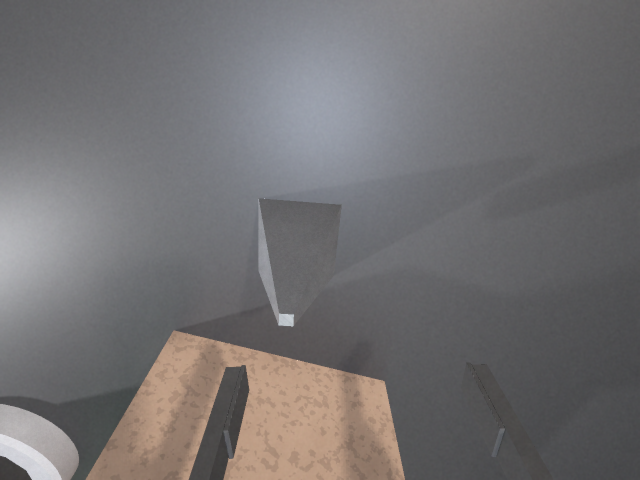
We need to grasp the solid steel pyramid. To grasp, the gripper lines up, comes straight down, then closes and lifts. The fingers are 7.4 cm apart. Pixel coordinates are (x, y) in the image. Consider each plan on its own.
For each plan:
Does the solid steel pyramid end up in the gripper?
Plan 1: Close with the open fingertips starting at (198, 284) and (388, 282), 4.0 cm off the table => Yes.
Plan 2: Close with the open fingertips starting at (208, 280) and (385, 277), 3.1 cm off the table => Yes.
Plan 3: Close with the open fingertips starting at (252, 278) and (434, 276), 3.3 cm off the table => Yes.
